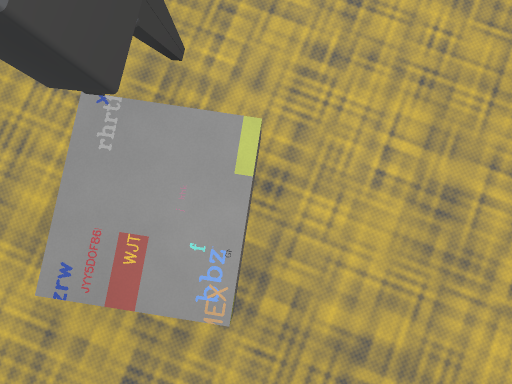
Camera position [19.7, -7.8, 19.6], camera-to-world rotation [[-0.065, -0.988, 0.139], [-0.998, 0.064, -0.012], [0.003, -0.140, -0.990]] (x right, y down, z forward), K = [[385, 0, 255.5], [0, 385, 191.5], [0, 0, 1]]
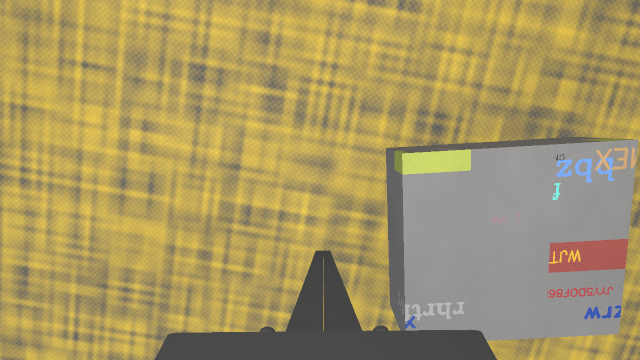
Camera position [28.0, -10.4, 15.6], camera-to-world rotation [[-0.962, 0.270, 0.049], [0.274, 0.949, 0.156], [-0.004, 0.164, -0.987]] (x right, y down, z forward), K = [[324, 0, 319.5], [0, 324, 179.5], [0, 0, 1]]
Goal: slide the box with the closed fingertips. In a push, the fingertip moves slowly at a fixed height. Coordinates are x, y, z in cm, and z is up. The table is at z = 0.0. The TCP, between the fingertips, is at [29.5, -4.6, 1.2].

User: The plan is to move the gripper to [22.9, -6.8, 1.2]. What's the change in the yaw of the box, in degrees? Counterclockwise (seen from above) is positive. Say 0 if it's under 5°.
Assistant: -25

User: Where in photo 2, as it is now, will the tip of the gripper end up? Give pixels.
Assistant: [452, 171]

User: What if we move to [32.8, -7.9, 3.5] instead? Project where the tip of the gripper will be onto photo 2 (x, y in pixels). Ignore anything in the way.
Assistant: [218, 221]

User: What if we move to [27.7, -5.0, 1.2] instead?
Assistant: [359, 237]
